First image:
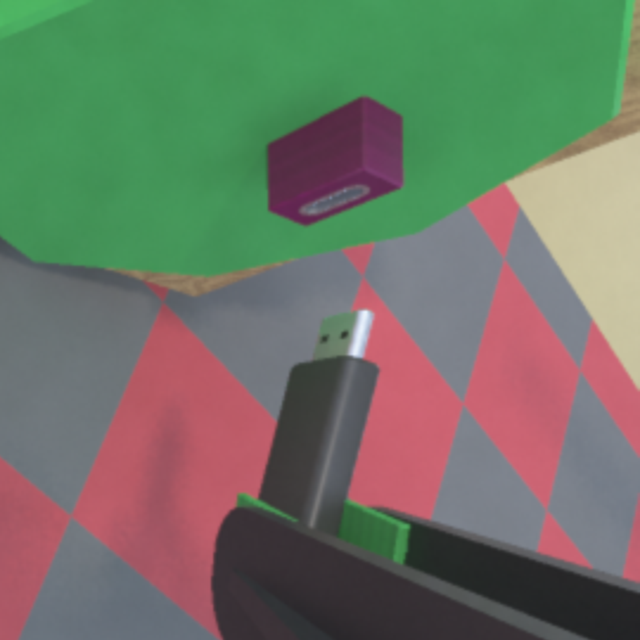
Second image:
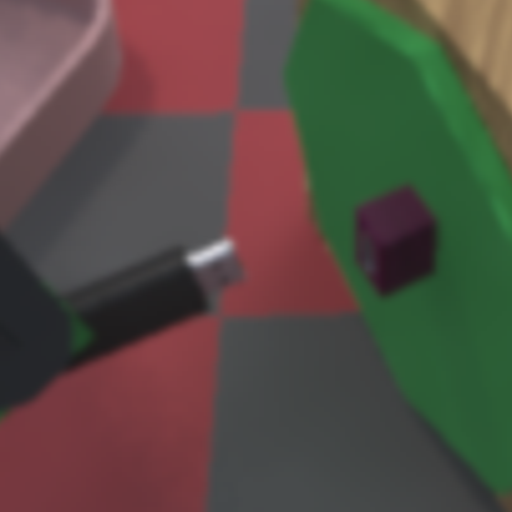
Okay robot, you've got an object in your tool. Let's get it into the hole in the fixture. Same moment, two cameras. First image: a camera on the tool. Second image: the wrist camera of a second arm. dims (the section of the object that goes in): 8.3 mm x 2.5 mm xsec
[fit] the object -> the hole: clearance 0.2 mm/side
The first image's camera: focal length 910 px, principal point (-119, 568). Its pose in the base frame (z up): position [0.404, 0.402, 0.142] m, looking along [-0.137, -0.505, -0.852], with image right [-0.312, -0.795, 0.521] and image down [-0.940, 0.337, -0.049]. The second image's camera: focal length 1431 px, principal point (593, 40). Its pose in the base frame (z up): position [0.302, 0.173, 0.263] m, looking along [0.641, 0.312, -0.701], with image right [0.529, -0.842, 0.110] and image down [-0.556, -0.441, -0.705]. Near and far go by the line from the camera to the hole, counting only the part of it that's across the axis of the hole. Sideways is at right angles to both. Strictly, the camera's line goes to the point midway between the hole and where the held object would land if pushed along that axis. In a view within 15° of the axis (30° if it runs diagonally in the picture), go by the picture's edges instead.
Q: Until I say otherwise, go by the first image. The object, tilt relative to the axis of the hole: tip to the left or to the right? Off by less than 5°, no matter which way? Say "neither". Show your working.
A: Tip at (347, 315)
20 mm back along its center line: (311, 457)
If it were straight, that would be at (349, 460)
The difference has a component of 38.3 px to the left
At about 8.17 px/mm, that's 38.3 / 8.17 = 4.7 mm
Its back end leans asin(4.7 / 20) = 14° that way, so its tip points to the right
Answer: Right
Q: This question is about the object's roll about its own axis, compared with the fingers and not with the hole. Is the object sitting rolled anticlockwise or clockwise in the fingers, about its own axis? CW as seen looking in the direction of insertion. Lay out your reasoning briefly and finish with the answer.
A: Across its tip, its midline runs from (340, 313) to (354, 318)
Square in the fingers, that would run from (338, 313) to (356, 318)
So it's rolled about 16° clockwise
Answer: Clockwise
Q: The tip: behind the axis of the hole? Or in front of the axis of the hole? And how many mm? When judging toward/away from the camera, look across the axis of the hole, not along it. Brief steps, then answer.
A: The first image: tip at (347, 315), hole at (333, 200)
The second image: tip at (238, 259), hole at (367, 254)
Let g be the gap along the axis, d the offset away from the first image's camera, and s the offset to the right in the first image
s ≈ 1.6 mm
In the first image it looks 15.2 mm out along the axis: 0.91 g + 0.41 d = 15.2
In the second image it looks -7.8 mm across the axis (down is positive): 1.0 d - 0.02 s = -7.8
Solving: g = 20.2 mm, d = -7.8 mm
Answer: 7.8 mm in front
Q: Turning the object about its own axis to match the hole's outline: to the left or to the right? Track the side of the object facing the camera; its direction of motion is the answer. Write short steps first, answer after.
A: Across its tip, its midline runs from (340, 313) to (354, 318)
Matched to the hole, that would run from (342, 312) to (352, 319)
So it's rolled about 15° to the left
Answer: Right
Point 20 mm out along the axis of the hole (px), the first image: (335, 333)
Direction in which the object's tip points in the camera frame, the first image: [0.24, -0.97, -0.02]
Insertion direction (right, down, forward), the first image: [0.02, -1.00, 0.07]
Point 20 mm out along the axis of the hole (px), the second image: (257, 304)
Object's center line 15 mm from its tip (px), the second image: (148, 298)
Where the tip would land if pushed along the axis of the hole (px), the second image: (350, 210)
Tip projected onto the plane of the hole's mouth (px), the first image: (345, 173)
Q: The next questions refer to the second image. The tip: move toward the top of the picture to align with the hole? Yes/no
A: No
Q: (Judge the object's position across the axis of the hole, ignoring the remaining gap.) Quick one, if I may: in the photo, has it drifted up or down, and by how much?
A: Up, 7.9 mm
